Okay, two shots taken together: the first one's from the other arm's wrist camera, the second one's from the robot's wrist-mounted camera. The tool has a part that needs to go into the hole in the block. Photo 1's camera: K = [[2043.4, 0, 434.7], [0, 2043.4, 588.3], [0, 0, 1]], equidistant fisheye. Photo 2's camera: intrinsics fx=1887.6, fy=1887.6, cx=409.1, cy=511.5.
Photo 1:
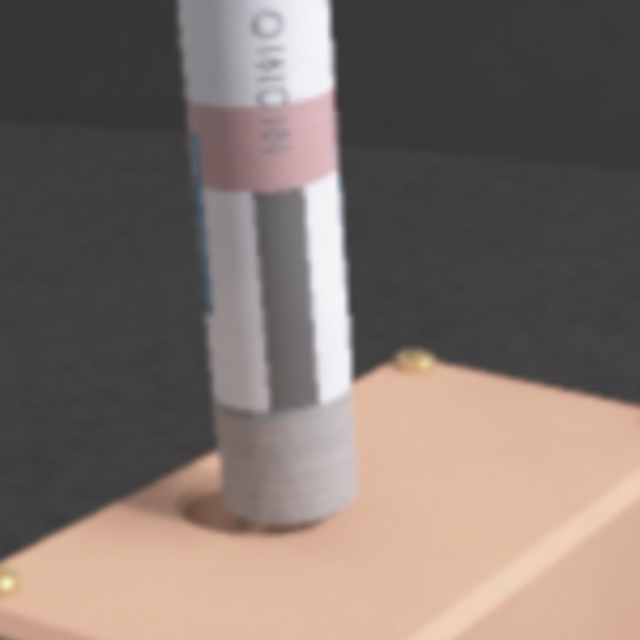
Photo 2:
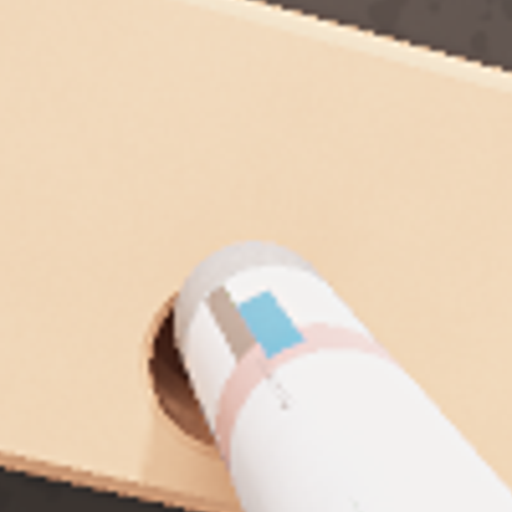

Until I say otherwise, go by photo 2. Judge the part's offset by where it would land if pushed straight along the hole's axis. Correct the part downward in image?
Yes

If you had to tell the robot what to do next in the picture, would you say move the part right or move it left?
I'd say move it left.

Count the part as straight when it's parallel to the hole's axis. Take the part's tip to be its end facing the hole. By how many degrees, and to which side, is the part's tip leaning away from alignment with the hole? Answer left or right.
4 degrees, left

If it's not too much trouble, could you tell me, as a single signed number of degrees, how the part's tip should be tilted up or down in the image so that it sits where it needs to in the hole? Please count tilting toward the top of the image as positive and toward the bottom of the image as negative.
-4°

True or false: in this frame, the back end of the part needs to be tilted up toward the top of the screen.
True
